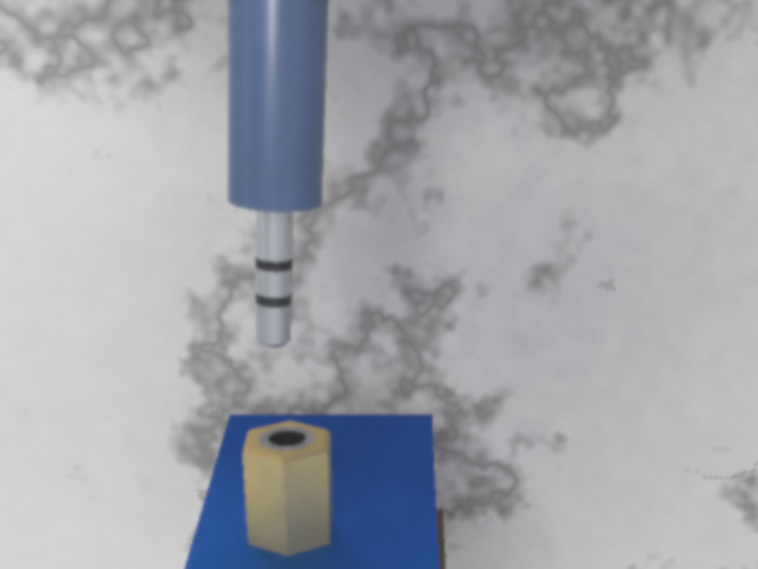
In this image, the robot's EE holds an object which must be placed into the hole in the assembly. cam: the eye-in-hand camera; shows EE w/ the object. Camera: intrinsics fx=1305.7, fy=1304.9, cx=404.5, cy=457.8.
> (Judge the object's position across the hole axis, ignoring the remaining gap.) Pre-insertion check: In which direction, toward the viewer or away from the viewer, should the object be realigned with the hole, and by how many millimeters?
Away from the viewer, 1.5 mm
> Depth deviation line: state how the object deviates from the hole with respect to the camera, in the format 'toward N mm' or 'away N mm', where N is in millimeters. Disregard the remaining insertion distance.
toward 1.5 mm
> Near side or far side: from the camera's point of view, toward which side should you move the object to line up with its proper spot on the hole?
Far side
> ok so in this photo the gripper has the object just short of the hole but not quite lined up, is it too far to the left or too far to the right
too far to the left
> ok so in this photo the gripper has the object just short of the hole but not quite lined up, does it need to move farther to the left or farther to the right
farther to the right
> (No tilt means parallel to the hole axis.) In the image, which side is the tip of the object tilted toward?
Left
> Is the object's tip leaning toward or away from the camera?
It's leaning toward the camera.
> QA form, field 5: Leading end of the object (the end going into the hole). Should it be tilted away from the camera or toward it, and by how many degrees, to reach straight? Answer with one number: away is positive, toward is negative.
1.9°
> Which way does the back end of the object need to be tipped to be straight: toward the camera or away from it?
The back end needs to be tipped toward the camera.
